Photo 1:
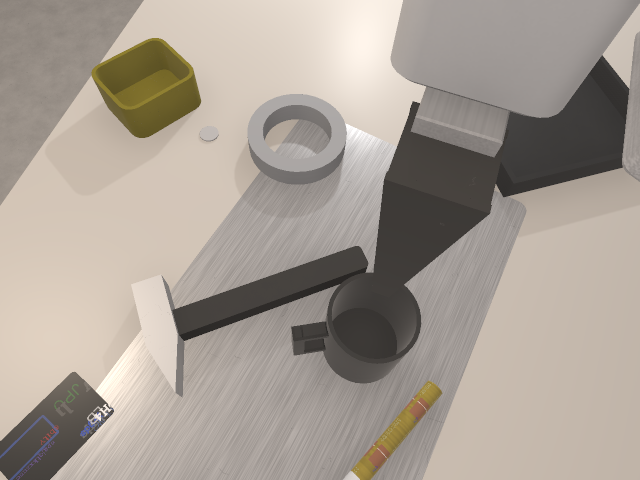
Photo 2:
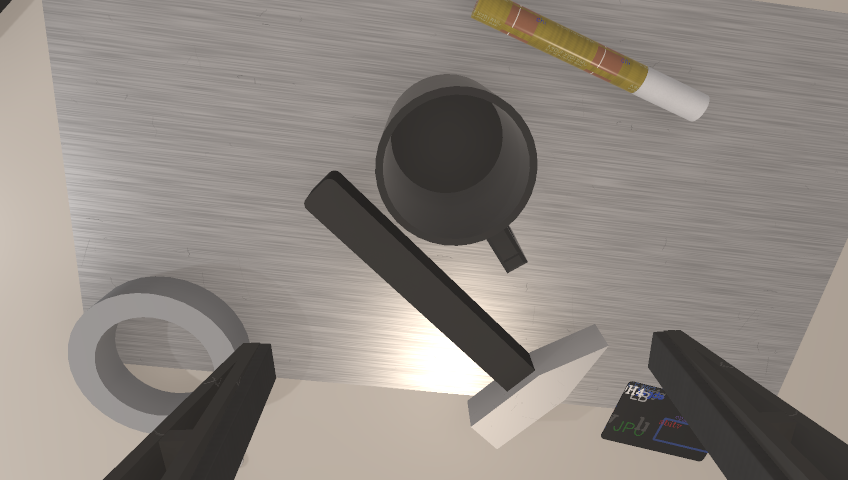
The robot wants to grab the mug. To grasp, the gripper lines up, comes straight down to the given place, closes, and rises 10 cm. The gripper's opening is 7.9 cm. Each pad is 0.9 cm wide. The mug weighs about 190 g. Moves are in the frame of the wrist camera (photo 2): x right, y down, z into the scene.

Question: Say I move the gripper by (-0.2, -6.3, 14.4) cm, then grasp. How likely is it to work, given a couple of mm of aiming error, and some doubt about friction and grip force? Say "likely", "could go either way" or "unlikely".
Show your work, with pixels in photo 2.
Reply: Open fingertips: (356, 162) and (517, 157)
Their height above the table: 5.9 cm
Way in: a finger hits the mug at (531, 167).
Answer: unlikely

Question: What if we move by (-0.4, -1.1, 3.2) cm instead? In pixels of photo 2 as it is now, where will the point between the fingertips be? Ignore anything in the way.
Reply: (439, 287)

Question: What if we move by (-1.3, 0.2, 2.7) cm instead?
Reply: (404, 337)
